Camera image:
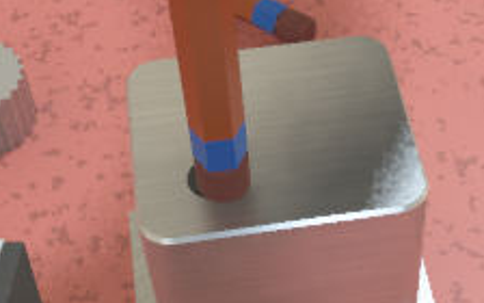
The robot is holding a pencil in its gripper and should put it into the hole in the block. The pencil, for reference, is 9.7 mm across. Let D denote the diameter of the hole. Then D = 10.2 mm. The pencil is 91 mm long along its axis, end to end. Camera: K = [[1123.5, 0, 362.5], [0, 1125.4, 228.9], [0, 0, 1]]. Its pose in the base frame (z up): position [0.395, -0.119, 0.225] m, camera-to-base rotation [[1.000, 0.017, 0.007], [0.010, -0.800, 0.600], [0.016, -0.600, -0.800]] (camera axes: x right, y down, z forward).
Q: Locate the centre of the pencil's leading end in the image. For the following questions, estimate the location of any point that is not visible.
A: [224, 185]

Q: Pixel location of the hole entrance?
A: [214, 177]

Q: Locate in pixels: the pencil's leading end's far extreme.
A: [222, 169]

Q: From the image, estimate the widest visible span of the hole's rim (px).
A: 55 px

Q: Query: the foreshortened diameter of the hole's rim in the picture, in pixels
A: 42 px

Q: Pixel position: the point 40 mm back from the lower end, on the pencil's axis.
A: [203, 21]

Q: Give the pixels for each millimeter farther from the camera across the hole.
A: 4.2

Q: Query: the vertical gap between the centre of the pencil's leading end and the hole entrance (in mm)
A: 0.1 mm

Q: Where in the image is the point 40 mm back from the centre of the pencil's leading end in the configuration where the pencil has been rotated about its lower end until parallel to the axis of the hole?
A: [203, 21]

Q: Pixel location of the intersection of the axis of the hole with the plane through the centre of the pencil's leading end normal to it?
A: [214, 177]

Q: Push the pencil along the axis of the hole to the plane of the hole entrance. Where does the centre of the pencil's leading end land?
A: [224, 185]

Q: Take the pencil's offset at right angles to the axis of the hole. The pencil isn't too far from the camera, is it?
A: No, it isn't.

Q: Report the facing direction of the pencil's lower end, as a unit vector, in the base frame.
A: [0.00, 0.00, -1.00]

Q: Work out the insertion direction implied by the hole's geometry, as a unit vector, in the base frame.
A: [0.00, 0.00, -1.00]

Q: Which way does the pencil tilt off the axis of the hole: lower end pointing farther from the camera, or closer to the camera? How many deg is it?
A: 0 deg

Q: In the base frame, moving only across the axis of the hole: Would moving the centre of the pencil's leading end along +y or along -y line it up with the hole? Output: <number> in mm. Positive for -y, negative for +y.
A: -1.9

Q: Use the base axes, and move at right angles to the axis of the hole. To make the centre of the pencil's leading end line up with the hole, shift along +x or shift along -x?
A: -x
